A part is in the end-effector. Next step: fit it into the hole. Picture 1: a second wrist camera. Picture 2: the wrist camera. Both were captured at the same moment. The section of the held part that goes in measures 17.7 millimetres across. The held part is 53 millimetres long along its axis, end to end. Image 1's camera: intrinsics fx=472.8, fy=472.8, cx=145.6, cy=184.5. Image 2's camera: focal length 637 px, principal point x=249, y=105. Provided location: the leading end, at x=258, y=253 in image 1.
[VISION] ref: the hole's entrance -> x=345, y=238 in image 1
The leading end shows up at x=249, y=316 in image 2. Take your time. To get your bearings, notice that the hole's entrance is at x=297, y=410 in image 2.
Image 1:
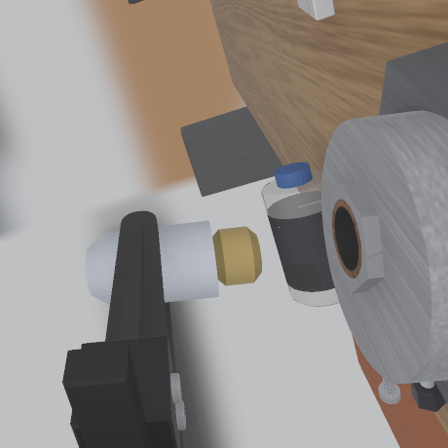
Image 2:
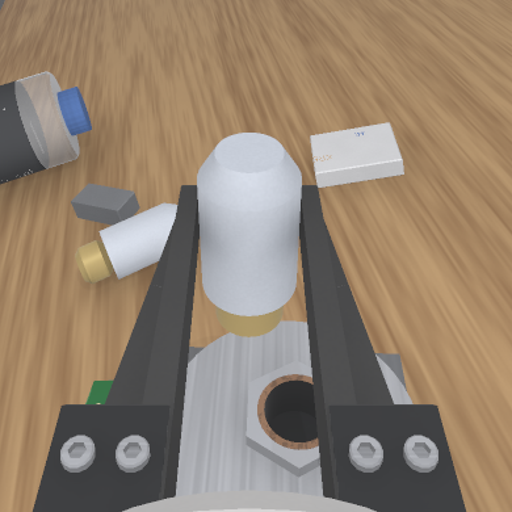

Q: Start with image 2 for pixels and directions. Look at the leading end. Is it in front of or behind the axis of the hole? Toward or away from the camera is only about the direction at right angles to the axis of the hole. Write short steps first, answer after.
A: Image 2: leading end at x=249, y=316, hole at x=297, y=410
Image 1: leading end at x=258, y=253, hole at x=345, y=238
Let g be the gap along the axis, d the offset away from image 2's camera, and s the offset to the right in image 2
s ≈ -13.6 mm
In image 2 it looks 21.1 mm out along the axis: 0.55 g + 0.83 d + 0.05 s = 21.1
In image 1 it looks 26.0 mm out along the axis: 0.95 g + 0.22 d - 0.21 s = 26.0
Solving: g = 21.6 mm, d = 11.9 mm
Answer: Behind
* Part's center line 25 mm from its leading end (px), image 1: x=178, y=262
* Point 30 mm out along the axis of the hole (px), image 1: x=235, y=250
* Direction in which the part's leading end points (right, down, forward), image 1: [0.99, -0.12, -0.07]
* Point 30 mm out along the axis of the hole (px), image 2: x=302, y=334
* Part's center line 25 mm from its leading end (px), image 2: x=249, y=246
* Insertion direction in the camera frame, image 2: [0.00, 0.86, 0.52]
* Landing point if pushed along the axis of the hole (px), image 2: x=249, y=368
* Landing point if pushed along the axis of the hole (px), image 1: x=327, y=245
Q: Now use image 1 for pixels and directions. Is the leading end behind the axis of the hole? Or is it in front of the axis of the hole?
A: Behind
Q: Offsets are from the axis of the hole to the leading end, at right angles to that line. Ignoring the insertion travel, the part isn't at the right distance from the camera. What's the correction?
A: Bring it closer to the camera.
